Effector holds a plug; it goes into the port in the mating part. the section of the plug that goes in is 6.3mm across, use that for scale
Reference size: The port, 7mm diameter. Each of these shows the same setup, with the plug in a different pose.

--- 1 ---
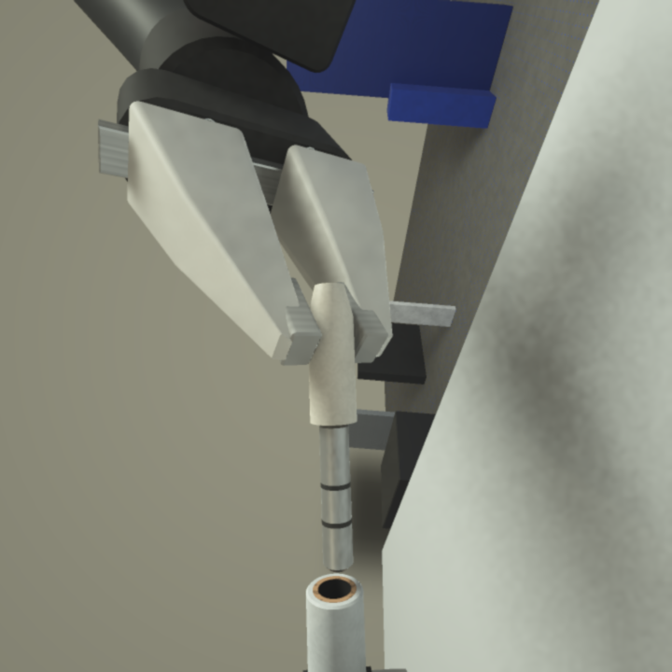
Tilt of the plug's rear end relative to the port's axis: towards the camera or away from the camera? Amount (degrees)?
0°
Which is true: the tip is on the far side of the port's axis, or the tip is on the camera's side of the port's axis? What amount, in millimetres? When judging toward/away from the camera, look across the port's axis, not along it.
0.8 mm to the far side
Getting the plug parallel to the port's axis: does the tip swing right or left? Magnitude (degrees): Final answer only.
0°
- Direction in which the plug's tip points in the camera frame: [0.03, 1.00, -0.07]
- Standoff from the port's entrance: 4.0 mm

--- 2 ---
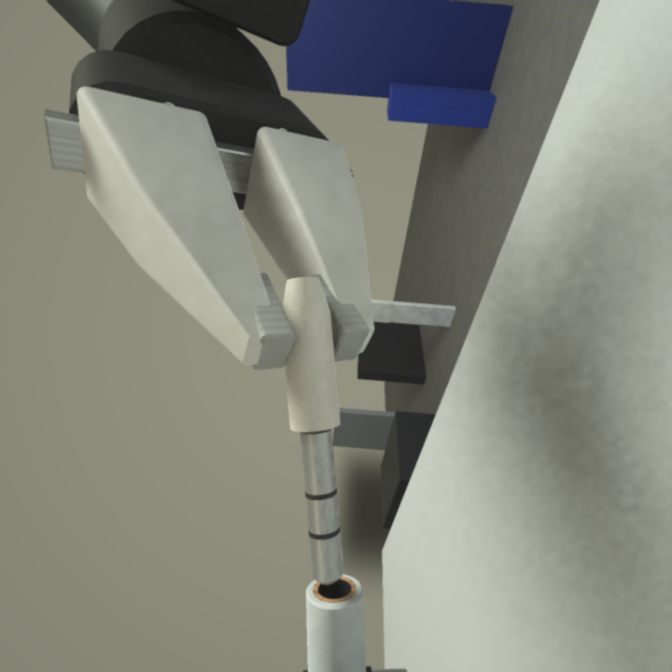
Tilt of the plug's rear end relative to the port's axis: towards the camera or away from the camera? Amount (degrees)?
2° towards
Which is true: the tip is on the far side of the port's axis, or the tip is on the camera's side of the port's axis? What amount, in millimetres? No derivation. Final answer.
3.4 mm to the camera's side
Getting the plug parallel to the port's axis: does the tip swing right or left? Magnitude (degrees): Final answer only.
3° left
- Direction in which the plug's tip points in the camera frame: [0.09, 1.00, -0.03]
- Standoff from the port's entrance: 4.2 mm

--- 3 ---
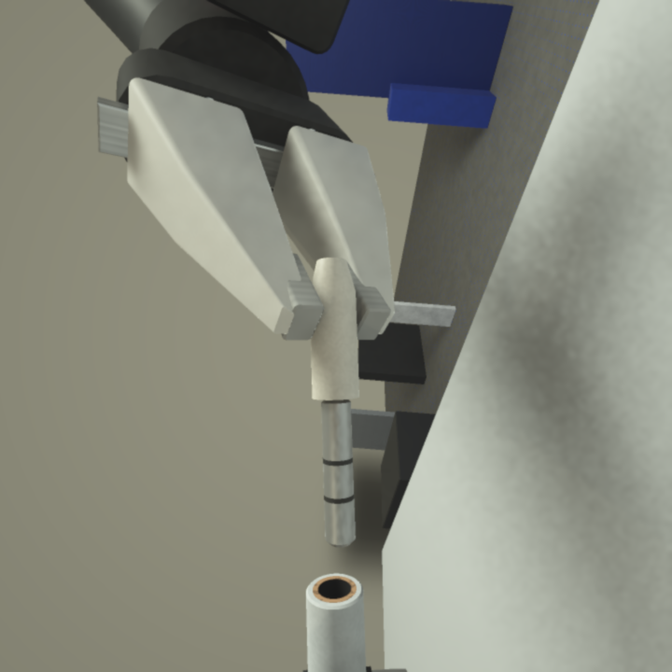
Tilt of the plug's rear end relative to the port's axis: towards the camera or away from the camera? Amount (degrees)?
0°
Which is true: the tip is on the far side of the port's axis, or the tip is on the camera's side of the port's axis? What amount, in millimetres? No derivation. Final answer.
0.2 mm to the far side
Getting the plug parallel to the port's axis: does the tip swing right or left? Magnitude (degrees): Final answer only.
0°
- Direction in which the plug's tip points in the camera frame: [0.03, 1.00, -0.07]
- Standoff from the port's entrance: 9.2 mm

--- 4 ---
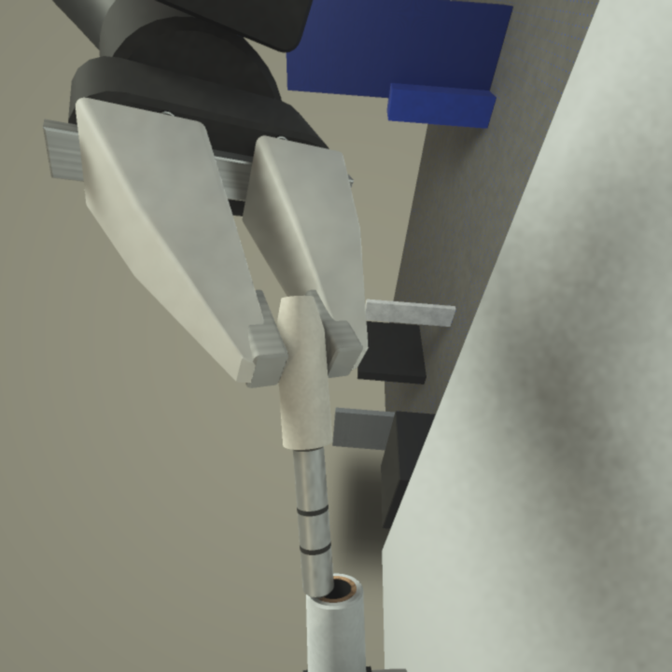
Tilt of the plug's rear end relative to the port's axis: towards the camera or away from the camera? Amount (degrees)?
3° towards
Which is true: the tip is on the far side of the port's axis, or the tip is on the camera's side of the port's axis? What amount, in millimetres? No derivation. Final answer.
1.7 mm to the camera's side
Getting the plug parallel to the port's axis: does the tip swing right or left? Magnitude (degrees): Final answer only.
3° left
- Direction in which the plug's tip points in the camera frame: [0.07, 1.00, -0.02]
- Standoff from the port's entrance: 0.7 mm

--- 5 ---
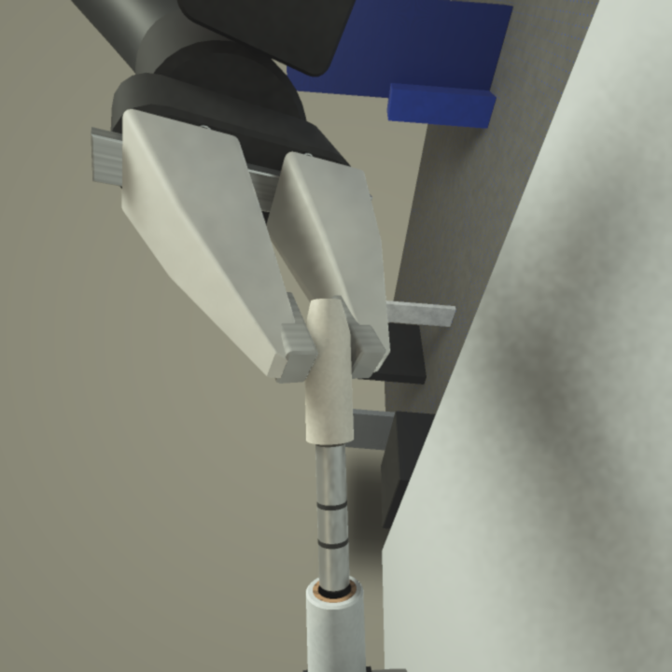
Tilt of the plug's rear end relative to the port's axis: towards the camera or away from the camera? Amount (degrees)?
0°
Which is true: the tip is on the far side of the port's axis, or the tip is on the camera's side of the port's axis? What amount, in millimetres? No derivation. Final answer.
0.0 mm
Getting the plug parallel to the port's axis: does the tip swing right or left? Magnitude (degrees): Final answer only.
0°
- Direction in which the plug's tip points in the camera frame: [0.03, 1.00, -0.07]
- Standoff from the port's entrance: 0.5 mm

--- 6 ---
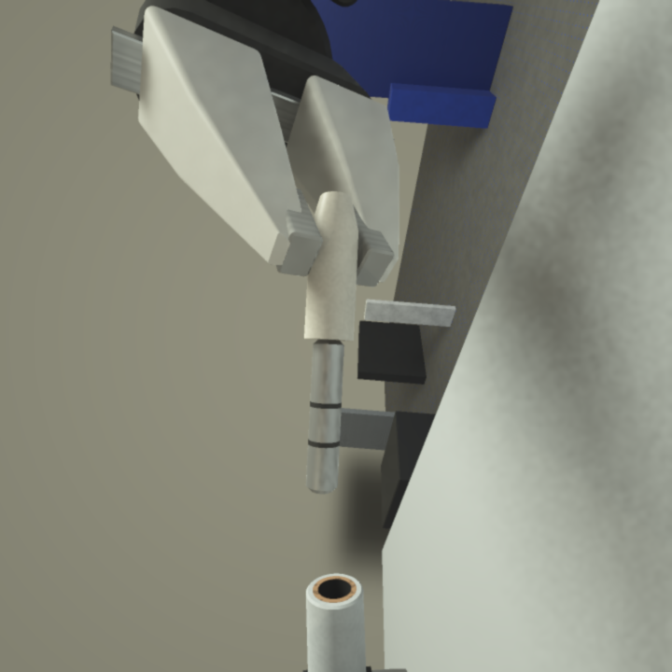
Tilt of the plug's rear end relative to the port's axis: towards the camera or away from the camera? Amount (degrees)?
1° towards
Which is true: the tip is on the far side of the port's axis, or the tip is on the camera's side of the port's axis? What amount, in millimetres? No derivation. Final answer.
4.1 mm to the camera's side
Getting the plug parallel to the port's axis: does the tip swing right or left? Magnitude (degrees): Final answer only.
5° right
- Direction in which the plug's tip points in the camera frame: [-0.05, 1.00, -0.06]
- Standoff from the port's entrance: 21.4 mm
